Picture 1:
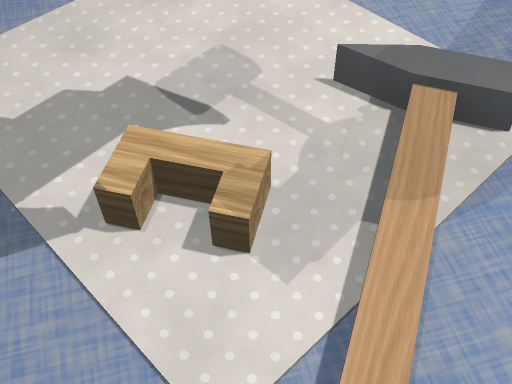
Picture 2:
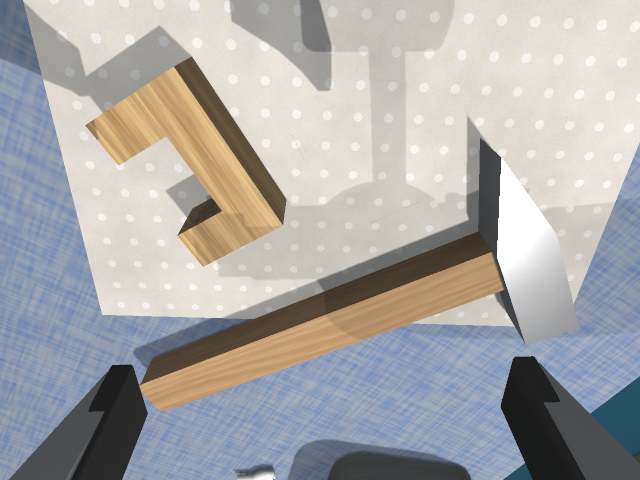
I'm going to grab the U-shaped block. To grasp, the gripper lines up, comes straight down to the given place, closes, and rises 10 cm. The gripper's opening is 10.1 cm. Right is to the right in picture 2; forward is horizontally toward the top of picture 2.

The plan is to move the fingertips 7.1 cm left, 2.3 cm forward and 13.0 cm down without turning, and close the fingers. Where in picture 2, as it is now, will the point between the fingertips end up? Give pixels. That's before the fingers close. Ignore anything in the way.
[179, 152]

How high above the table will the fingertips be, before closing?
1.7 cm

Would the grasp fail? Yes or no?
No
